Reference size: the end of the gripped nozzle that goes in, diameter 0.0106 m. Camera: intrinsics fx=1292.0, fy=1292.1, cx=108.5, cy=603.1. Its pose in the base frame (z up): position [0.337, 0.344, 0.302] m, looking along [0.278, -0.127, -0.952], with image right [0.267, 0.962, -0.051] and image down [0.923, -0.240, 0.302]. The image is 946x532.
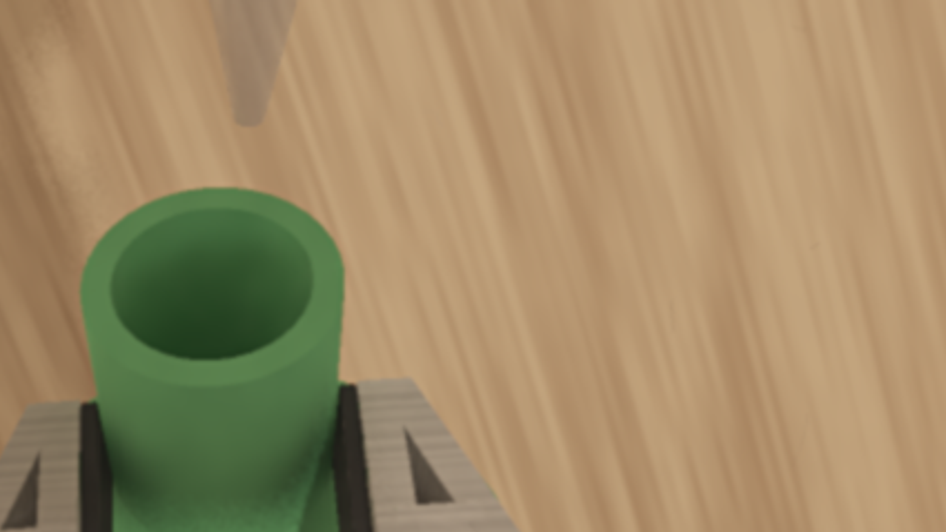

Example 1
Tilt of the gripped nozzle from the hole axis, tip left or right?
left
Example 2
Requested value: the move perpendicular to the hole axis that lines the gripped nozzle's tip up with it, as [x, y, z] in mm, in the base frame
[-0.6, -3.1, -0.1]
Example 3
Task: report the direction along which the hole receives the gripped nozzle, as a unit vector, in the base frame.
[0.72, -0.12, -0.68]
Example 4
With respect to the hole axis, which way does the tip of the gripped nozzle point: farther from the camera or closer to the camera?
closer
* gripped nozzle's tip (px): (248, 117)
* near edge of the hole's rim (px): (213, 360)
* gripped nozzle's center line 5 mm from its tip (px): (251, 49)
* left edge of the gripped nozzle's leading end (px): (233, 117)
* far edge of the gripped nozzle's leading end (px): (248, 107)
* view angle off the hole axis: 43 deg
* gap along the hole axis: 15.3 mm
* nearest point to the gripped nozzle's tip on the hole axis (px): (202, 121)
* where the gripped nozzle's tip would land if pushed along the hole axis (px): (251, 278)
